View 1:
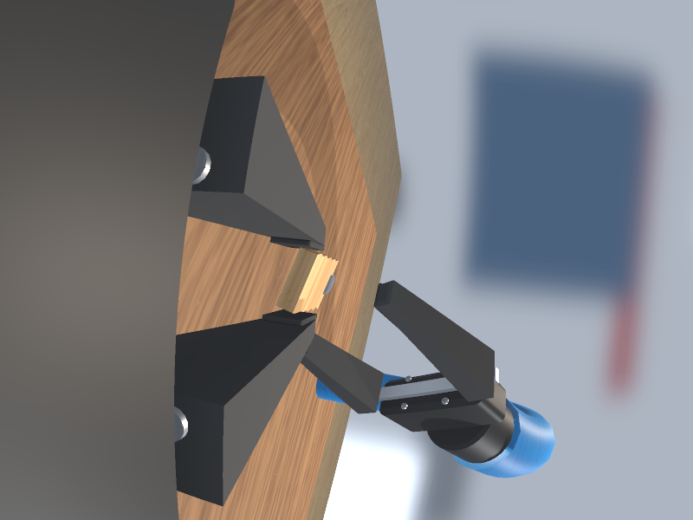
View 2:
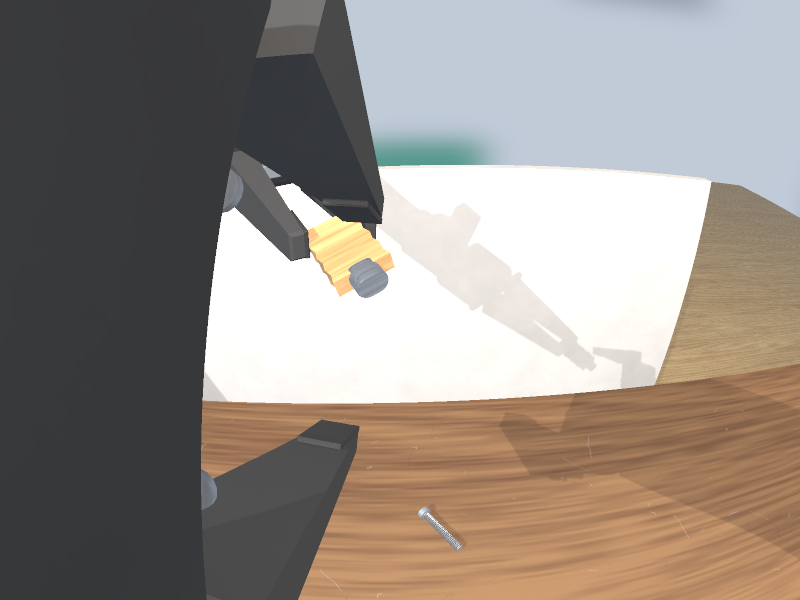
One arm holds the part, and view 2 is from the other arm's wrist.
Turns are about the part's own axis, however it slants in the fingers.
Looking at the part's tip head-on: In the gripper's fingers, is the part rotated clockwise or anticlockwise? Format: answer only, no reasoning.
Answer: Anticlockwise
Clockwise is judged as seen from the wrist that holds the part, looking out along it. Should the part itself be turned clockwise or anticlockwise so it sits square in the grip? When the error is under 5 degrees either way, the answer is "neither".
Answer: Anticlockwise
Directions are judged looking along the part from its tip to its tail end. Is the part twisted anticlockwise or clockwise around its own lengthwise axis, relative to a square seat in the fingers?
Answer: Anticlockwise
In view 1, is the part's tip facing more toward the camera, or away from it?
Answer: Away
